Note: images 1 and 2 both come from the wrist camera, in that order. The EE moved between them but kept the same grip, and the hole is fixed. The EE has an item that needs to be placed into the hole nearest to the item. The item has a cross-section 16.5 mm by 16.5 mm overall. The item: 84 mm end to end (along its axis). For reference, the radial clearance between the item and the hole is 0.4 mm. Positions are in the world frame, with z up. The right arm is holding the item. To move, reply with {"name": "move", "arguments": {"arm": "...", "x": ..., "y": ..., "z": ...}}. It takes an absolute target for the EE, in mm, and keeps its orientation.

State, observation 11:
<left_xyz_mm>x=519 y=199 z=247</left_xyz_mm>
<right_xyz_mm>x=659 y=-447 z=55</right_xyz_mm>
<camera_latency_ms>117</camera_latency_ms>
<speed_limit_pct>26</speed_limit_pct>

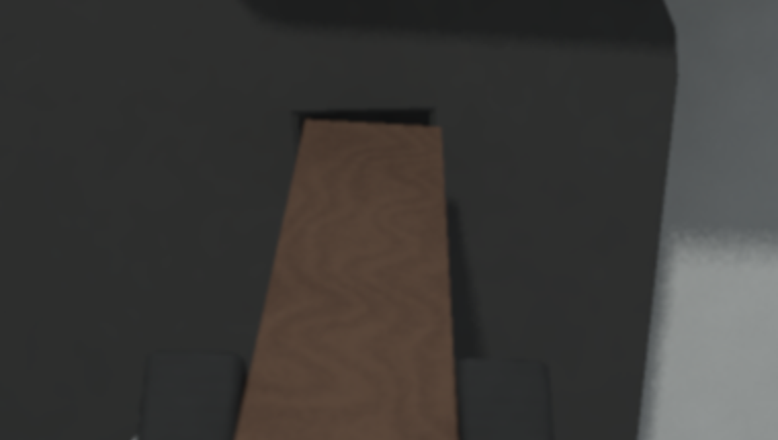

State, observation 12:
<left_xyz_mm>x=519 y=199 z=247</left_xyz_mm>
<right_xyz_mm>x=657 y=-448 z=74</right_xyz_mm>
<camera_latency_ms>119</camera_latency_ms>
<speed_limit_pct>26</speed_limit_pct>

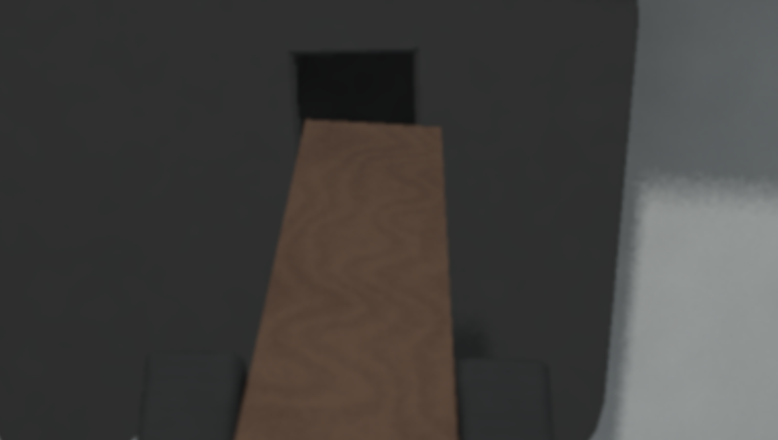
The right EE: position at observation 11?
x=659 y=-447 z=55
